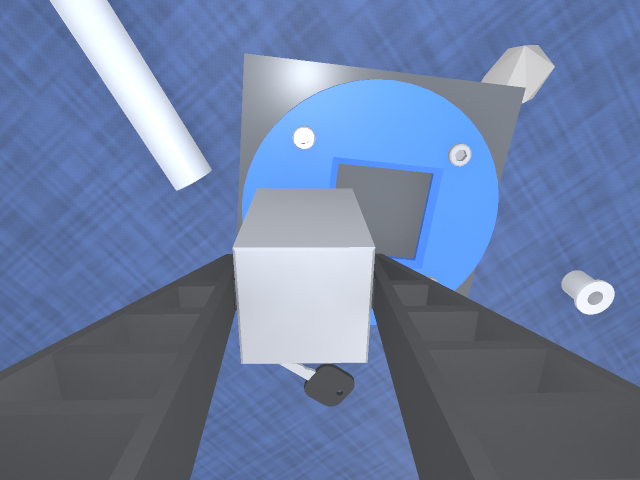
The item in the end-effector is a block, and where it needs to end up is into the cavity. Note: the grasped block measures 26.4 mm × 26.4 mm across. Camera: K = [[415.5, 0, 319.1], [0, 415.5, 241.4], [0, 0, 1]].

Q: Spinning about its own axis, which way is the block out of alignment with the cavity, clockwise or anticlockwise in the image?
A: It's out anticlockwise.
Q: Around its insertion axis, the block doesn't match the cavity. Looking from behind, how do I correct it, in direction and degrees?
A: Clockwise by 6°
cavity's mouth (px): [379, 216]
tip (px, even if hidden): [305, 232]
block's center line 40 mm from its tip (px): [304, 302]
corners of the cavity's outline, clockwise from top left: [339, 164], [435, 174], [416, 262], [327, 254]
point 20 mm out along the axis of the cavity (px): [392, 241]
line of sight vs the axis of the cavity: 21°
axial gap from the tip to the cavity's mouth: 3.6 mm
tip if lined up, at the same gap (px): [381, 220]
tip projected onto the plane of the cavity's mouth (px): [305, 227]
